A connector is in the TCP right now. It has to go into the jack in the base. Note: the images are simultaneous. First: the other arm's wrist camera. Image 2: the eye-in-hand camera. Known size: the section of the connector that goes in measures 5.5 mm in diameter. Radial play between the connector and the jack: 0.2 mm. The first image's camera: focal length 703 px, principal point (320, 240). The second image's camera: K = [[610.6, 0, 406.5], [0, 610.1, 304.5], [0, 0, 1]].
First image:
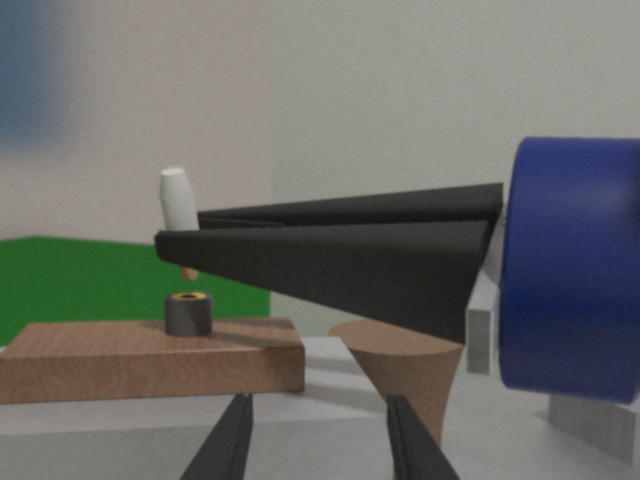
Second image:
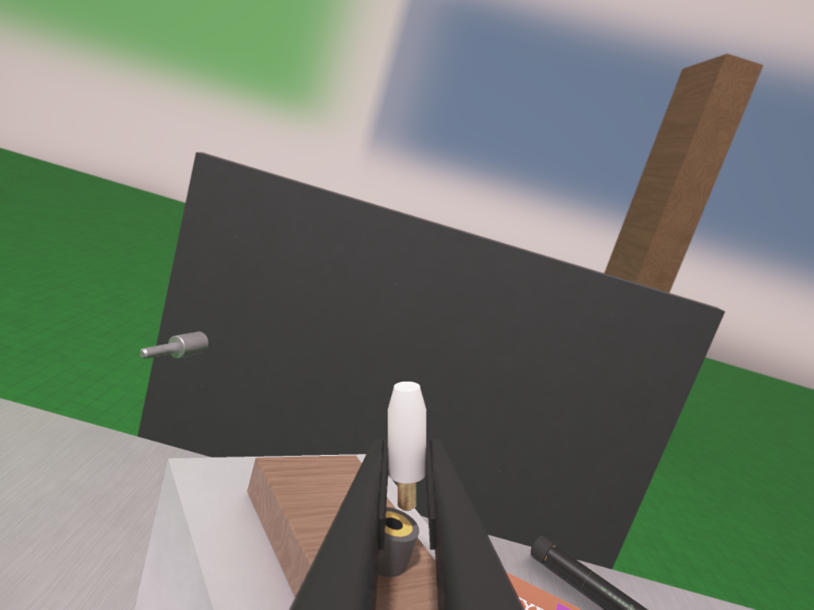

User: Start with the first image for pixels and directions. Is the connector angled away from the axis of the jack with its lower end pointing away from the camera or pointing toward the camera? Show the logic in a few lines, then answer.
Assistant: If it were straight, the connector would be seen about 79° from end-on
It's seen about 65° from end-on
Its top leans 79 - 65 = 14° toward the camera, so its lower end points away from the camera
Answer: away
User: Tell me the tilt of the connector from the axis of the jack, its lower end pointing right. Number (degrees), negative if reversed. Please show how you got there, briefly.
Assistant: Lower end at (190, 277)
30 mm back along its center line: (176, 194)
If it were straight, that would be at (189, 188)
The difference has a component of 13.0 px left
At about 3.12 px/mm, that's 13.0 / 3.12 = 4.2 mm
Its top leans asin(4.2 / 30) = 8° that way, so its lower end points right
Answer: 8
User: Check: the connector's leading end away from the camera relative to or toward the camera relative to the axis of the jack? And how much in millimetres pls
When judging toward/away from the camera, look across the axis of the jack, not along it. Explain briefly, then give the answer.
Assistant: The first image: lower end at (190, 277), jack at (188, 296)
The second image: lower end at (407, 507), jack at (393, 523)
Let g be the gap along the axis, d the offset away from the first image's camera, and s the offset to the right in the first image
s ≈ 0.7 mm
In the first image it looks 6.3 mm out along the axis: 0.98 g + 0.21 d = 6.3
In the second image it looks 2.2 mm across the axis (right is positive): 0.76 d + 0.65 s = 2.2
Solving: g = 5.9 mm, d = 2.3 mm
Answer: away, 2.3 mm
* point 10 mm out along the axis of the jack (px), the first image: (188, 267)
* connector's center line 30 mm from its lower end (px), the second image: (407, 412)
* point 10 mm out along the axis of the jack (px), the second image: (403, 494)
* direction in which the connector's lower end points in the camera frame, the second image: [0.00, 0.97, 0.26]
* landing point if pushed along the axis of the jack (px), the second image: (401, 524)
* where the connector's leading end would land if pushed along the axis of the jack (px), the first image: (190, 295)
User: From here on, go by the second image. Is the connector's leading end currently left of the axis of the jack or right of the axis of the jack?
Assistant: right
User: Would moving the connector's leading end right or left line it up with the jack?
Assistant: left
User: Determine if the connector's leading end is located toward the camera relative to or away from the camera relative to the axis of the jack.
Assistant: away
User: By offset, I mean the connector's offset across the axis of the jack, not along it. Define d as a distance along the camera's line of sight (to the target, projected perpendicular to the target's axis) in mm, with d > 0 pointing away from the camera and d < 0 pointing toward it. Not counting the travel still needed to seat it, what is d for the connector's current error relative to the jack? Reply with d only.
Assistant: 1.0
